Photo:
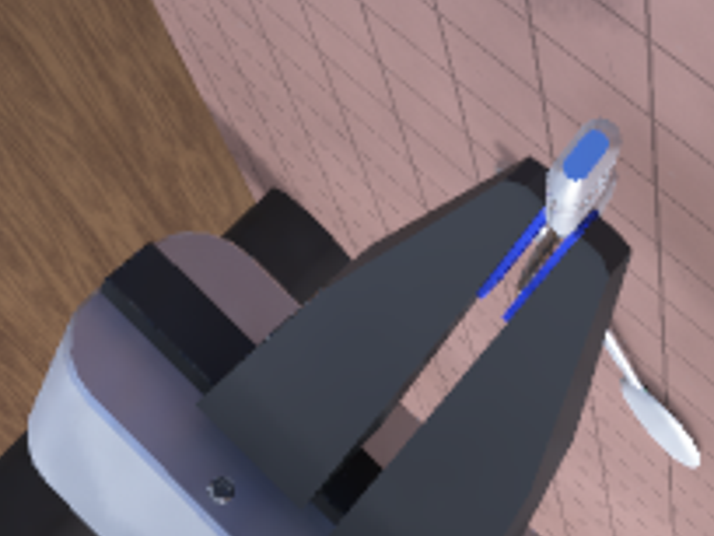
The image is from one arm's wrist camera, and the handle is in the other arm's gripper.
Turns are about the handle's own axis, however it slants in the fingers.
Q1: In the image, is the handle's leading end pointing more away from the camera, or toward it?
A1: Toward

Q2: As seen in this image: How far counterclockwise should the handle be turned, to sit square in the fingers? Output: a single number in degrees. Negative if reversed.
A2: -4.1

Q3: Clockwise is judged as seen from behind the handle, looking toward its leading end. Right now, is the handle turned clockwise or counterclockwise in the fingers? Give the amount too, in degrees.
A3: Clockwise, 4.1°
